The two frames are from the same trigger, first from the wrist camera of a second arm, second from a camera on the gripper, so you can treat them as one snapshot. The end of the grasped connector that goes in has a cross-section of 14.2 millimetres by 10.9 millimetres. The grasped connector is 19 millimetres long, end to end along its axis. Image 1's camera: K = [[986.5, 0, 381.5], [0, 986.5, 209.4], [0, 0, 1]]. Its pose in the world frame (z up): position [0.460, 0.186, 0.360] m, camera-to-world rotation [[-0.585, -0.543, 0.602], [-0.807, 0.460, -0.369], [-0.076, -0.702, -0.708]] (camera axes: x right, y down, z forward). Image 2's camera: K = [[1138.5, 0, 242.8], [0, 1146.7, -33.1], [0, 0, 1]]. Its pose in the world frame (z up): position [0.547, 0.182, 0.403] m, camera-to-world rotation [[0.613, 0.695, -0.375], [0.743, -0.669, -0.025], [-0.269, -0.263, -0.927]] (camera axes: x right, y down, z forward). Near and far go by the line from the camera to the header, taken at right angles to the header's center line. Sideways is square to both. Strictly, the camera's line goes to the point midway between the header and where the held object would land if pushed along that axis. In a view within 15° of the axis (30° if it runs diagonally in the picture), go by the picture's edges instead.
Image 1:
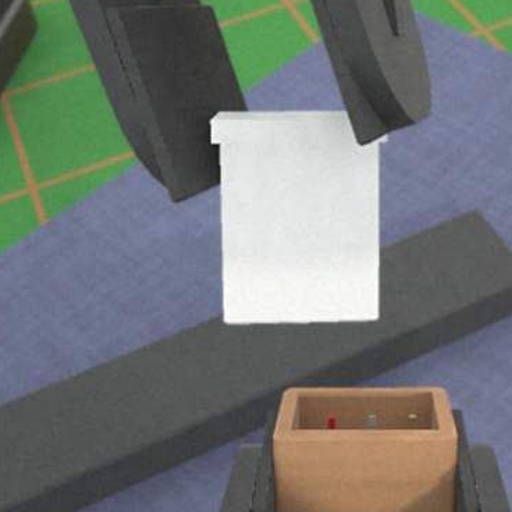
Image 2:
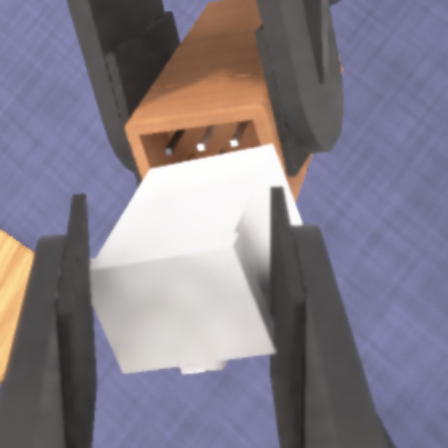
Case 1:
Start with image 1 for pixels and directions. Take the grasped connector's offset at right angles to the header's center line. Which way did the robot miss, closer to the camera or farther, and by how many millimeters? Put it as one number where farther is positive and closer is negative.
-2 mm

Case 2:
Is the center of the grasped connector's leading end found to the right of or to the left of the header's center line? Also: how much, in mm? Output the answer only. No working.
Left, 6 mm

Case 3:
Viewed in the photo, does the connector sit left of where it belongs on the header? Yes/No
Yes

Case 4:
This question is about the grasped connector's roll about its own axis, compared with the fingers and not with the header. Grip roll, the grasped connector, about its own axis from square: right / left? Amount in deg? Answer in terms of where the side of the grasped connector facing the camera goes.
Right, 20 degrees

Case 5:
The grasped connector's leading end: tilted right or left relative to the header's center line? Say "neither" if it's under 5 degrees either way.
neither

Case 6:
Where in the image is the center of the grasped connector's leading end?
[301, 307]

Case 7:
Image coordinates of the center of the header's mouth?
[365, 409]

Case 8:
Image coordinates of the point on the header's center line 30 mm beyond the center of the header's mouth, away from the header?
[365, 115]

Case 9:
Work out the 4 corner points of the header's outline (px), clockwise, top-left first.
[298, 392], [432, 391], [439, 429], [290, 430]

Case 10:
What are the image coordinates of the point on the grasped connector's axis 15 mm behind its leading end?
[299, 155]

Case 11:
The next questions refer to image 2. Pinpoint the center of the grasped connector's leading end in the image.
[228, 200]

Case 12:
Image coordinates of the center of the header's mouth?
[208, 168]

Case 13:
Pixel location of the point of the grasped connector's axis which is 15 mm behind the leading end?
[187, 287]

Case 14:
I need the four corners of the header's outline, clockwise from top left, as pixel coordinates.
[138, 134], [252, 119], [278, 203], [165, 215]

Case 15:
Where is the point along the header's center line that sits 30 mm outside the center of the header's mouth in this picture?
[122, 338]

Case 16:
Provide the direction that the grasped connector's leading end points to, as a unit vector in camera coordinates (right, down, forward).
[0.24, -0.35, 0.90]

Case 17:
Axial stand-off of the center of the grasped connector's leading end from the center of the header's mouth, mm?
11 mm

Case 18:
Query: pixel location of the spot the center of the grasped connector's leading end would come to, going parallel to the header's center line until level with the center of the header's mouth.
[253, 145]

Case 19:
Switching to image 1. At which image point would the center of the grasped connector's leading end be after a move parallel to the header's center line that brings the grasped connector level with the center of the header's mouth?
[302, 417]

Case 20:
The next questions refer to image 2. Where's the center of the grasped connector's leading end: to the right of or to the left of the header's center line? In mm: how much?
Right, 4 mm
